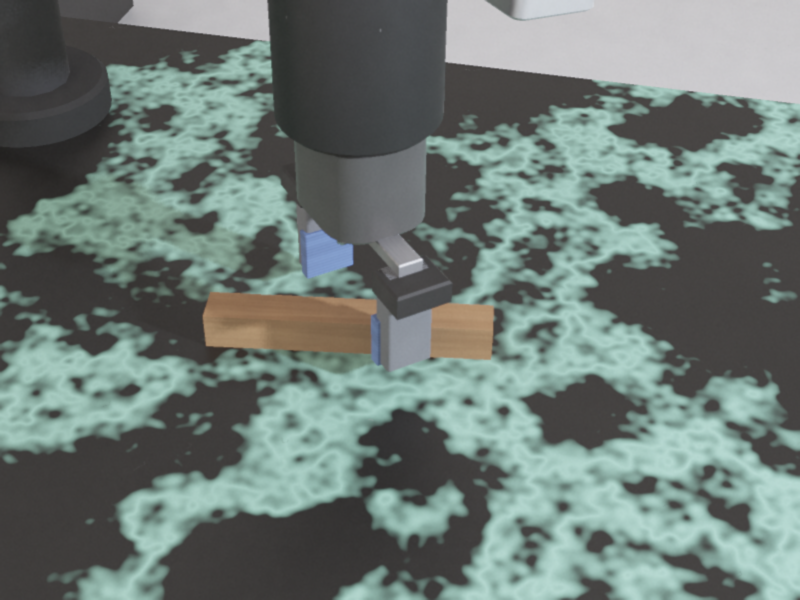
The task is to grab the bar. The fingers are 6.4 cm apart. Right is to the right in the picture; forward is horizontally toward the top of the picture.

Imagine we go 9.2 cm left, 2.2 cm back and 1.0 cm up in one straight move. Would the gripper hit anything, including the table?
No.
